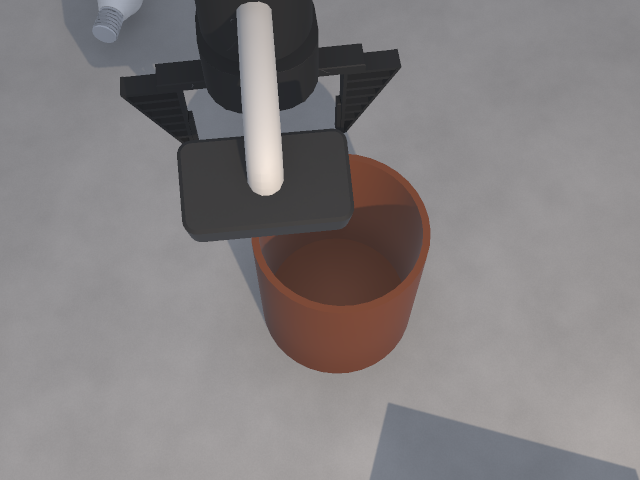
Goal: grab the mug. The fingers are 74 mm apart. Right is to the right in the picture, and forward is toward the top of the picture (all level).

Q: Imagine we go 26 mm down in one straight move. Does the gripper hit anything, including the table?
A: No.
